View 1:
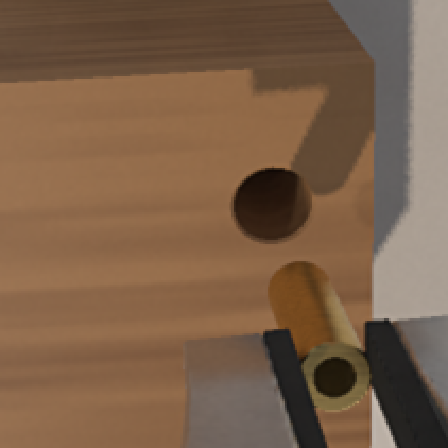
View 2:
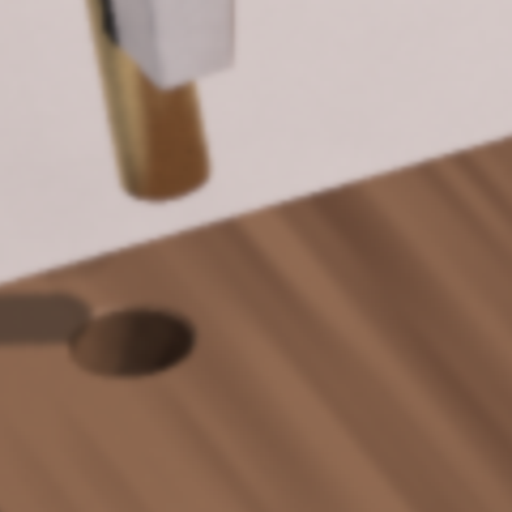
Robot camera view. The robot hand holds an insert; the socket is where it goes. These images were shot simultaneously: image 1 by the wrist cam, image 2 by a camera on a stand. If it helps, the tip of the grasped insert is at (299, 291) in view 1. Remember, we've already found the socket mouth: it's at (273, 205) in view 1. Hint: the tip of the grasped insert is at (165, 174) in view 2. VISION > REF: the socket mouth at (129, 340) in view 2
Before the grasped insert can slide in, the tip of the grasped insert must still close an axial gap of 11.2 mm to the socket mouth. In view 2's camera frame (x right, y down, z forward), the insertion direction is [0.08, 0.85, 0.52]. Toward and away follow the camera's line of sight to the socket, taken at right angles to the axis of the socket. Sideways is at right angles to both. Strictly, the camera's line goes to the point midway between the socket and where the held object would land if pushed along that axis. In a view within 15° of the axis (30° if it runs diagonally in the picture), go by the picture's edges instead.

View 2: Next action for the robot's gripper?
Swing the insert's back end 5° to the right and 2° away from the viewer, pivoting on its tip. Shift the insert 3 mm to the left and 2 mm toward the viewer. Then slide it straight in.
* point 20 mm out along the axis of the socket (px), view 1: (310, 306)
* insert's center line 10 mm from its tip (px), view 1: (319, 340)
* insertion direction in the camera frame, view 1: [-0.03, -0.27, 0.96]
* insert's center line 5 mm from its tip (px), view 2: (153, 110)
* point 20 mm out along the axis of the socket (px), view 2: (107, 75)
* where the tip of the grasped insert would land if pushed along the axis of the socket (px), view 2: (177, 320)
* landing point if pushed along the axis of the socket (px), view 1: (279, 237)
